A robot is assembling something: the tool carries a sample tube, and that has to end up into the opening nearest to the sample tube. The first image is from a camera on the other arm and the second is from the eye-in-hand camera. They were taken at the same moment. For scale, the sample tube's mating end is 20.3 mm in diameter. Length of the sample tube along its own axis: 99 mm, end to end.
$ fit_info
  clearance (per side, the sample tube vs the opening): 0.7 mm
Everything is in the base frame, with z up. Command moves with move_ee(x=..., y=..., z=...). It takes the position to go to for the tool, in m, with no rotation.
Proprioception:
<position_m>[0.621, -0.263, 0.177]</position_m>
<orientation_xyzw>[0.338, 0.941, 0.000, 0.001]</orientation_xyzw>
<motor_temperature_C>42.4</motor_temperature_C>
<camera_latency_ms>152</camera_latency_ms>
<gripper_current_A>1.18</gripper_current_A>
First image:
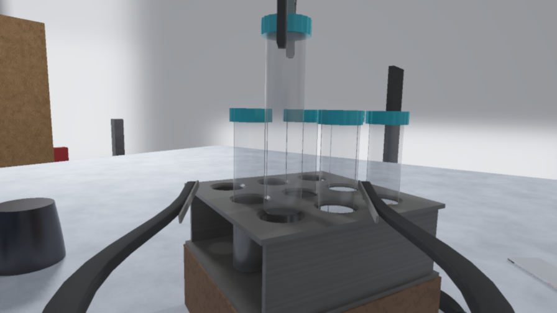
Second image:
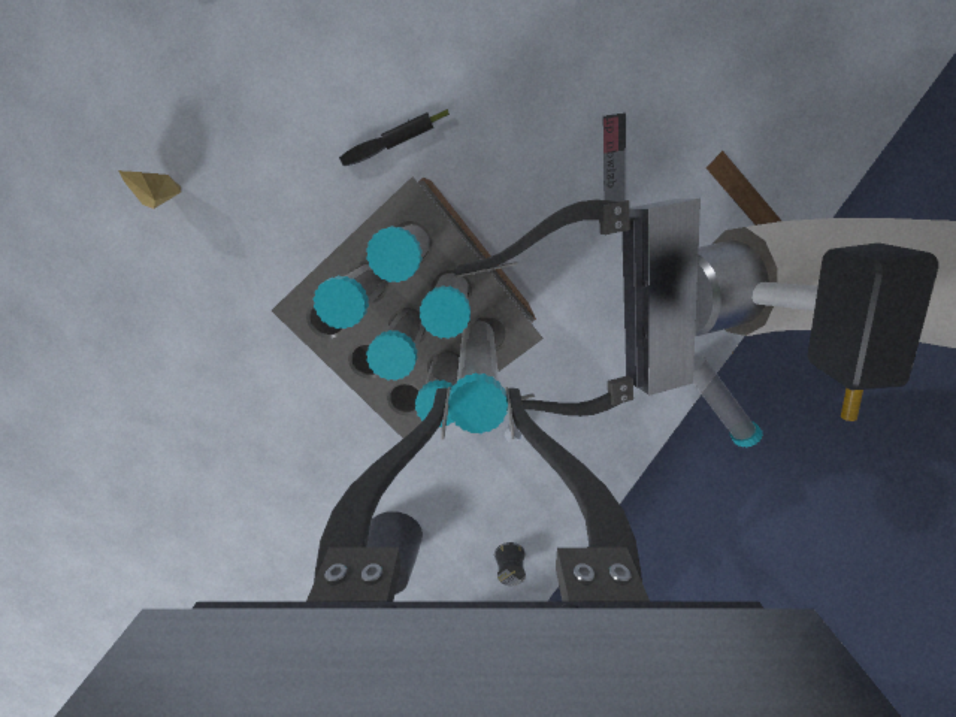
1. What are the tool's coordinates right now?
[0.621, -0.263, 0.177]
